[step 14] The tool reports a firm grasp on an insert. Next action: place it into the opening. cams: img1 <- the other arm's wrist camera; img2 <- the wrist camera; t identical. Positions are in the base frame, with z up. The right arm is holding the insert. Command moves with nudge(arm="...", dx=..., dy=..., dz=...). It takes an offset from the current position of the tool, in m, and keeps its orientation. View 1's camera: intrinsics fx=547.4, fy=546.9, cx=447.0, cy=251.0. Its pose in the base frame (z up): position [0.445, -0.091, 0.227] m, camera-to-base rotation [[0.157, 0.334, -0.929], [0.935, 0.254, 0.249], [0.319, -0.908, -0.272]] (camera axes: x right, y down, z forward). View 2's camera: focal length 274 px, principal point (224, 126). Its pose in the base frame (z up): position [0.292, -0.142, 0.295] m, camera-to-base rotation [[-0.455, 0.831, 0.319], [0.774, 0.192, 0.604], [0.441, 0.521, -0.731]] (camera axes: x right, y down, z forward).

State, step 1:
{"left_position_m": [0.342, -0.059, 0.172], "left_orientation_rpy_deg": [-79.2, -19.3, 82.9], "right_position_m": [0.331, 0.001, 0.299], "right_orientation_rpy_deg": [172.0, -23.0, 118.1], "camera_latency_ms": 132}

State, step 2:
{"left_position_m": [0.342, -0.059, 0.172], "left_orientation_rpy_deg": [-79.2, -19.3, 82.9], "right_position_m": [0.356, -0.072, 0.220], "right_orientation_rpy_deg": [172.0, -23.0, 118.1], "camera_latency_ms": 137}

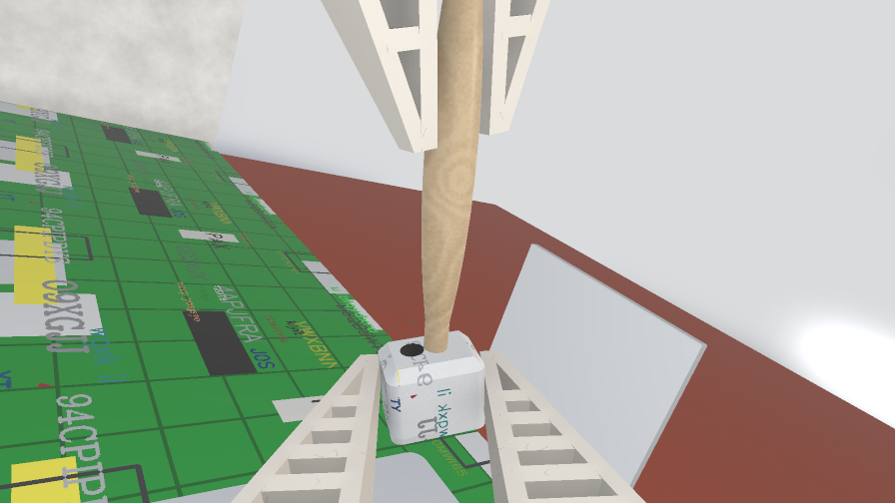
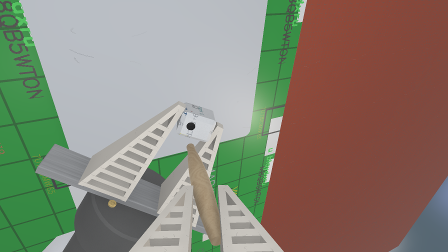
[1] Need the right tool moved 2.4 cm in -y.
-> nudge(arm="right", dx=0.000, dy=-0.024, dz=0.000)
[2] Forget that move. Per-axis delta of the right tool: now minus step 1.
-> [0.025, -0.073, -0.079]
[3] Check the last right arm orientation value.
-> [172.0, -23.0, 118.1]
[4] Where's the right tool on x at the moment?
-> 0.356
